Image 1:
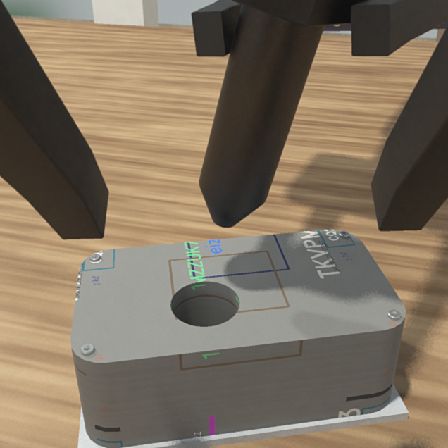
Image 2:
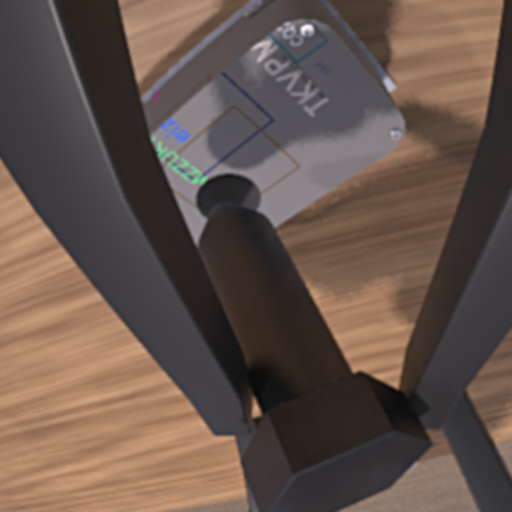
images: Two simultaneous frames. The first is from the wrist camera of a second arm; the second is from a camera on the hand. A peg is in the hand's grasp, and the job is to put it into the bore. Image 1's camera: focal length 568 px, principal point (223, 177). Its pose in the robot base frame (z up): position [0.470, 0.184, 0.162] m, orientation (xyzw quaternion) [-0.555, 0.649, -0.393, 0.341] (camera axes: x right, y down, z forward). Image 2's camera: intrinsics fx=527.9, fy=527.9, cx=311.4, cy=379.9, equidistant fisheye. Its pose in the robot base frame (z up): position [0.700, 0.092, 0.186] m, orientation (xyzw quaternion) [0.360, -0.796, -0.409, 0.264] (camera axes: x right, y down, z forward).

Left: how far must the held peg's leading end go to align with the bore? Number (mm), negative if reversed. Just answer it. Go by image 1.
6.6

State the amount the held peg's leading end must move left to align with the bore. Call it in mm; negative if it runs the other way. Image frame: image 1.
6.6

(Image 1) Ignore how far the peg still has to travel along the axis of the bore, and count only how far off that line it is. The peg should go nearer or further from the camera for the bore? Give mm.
Nearer, 12.2 mm.

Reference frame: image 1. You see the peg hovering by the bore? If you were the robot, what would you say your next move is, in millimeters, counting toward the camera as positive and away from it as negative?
+12.2 mm

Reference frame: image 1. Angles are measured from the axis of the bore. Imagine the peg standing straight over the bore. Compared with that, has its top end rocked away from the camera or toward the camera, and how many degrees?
Toward the camera, 8 degrees.

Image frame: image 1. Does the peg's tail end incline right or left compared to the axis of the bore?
Right

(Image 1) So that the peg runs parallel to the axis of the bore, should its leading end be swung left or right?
Right
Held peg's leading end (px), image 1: (223, 219)
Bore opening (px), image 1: (205, 302)
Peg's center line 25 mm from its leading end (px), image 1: (242, 157)
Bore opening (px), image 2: (228, 199)
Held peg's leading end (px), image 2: (223, 213)
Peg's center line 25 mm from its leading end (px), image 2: (249, 269)
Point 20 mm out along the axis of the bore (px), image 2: (229, 238)
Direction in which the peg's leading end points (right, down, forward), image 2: [-0.38, -0.79, 0.49]
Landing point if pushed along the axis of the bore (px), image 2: (222, 167)
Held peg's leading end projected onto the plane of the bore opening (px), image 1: (224, 279)

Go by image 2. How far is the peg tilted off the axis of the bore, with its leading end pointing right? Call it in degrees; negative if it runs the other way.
-15

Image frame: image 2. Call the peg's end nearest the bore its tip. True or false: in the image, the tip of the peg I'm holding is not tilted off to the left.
False
